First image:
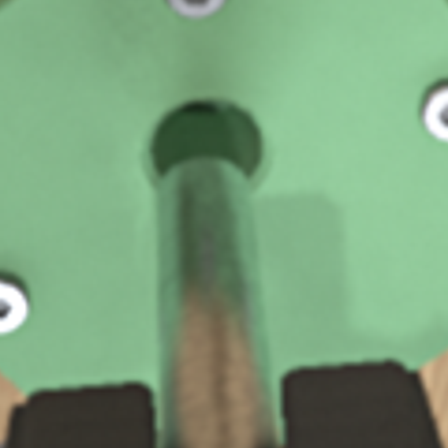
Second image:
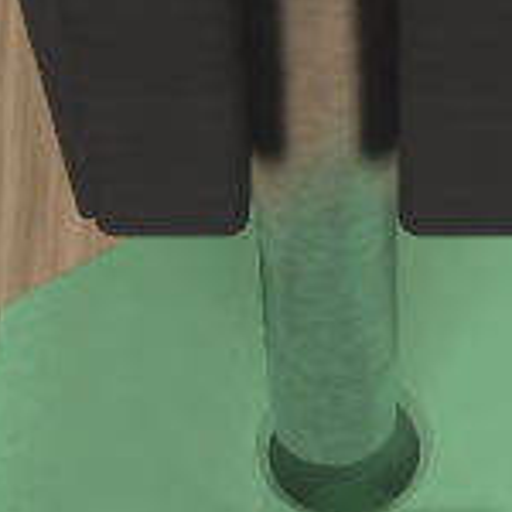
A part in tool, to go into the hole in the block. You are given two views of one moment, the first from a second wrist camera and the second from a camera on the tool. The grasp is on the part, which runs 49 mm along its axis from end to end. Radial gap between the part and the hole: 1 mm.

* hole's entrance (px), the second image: [344, 443]
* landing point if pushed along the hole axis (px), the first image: [201, 161]
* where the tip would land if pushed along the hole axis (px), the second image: [335, 452]
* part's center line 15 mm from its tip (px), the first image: [211, 315]
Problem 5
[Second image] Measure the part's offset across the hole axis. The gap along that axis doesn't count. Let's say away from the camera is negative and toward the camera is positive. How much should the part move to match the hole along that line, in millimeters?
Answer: -1 mm
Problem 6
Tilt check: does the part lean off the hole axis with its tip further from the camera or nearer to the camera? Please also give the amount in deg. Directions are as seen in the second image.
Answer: 0 degrees
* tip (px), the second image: [333, 410]
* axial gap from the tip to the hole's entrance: 6 mm
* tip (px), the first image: [203, 198]
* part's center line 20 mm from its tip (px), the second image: [327, 239]
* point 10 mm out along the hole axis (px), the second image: [341, 366]
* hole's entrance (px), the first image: [207, 154]
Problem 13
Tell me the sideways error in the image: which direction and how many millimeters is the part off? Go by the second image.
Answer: Left, 1 mm
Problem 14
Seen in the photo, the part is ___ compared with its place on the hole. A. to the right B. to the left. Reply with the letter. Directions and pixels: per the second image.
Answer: B
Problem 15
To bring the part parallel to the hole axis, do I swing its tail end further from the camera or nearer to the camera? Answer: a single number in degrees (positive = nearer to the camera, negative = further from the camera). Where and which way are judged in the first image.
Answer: 0
